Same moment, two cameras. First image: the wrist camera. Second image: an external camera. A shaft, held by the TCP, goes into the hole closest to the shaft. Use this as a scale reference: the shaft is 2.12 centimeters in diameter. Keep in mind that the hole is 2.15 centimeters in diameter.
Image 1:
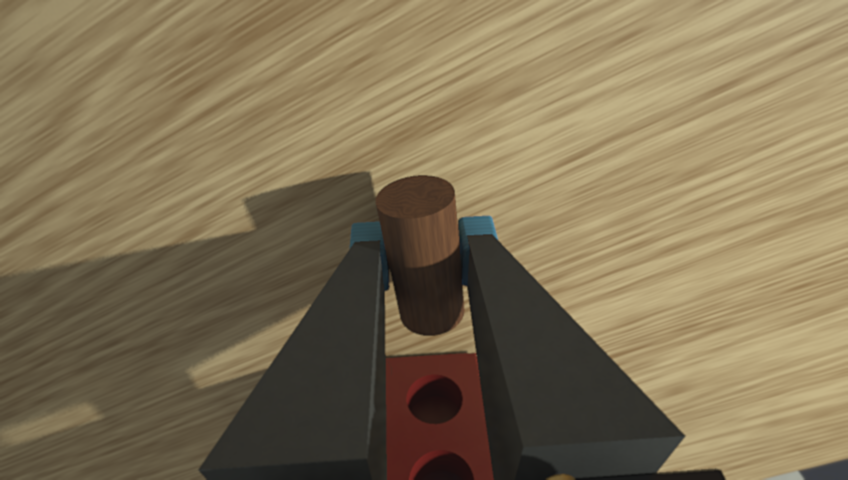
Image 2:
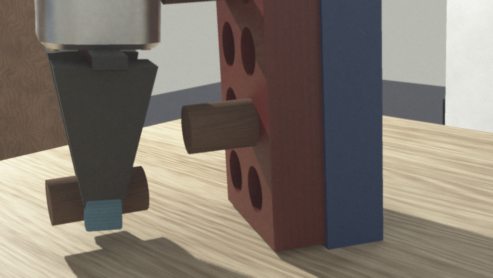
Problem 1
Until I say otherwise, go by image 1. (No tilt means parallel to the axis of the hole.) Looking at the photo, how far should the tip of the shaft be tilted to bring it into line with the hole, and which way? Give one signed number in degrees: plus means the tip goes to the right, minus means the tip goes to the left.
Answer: -5°
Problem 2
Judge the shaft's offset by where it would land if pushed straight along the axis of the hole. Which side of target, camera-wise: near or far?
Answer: Far.
